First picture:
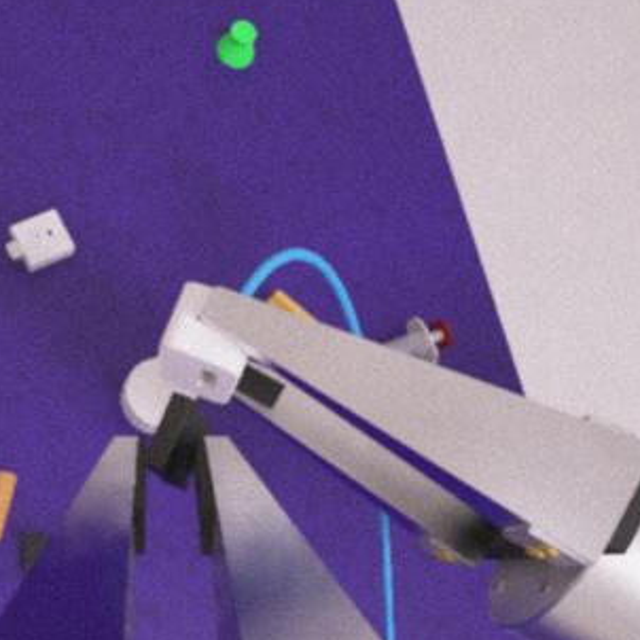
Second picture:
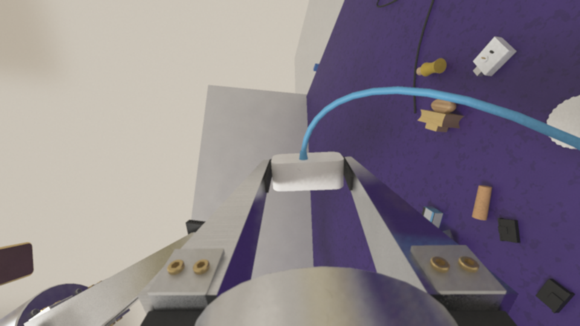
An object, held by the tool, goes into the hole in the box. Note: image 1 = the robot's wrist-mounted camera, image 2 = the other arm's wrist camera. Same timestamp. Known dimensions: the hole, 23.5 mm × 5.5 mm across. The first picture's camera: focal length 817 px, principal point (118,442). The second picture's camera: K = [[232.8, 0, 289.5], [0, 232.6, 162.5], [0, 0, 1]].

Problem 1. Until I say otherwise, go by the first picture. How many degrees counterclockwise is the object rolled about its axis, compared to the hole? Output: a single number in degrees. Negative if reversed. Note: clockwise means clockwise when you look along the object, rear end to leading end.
+15
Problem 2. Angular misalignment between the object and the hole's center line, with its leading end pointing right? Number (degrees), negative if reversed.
+1
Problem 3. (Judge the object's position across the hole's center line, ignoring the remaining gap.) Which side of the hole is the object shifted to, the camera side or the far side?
The camera side, 83.9 mm.
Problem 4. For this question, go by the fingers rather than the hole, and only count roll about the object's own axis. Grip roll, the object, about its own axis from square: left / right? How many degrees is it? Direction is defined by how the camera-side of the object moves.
14 deg left
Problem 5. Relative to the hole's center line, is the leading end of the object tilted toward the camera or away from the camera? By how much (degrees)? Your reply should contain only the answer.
0 deg
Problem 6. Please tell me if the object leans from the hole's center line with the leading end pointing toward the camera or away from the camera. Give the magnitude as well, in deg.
0 deg
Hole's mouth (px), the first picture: (207,380)
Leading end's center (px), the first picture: (193,409)
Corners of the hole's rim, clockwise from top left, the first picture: (201,368), (218,375), (212,390), (197,384)
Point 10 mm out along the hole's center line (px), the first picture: (195,408)
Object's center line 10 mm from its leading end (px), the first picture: (175,451)
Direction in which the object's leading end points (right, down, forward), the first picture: [0.40, -0.91, 0.11]
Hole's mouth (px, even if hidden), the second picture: (304,186)
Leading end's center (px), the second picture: (199,222)
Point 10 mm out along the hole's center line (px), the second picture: (304,198)
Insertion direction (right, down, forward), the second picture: [-0.05, -0.96, -0.29]
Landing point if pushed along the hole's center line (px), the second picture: (193,191)
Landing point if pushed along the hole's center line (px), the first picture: (239,301)
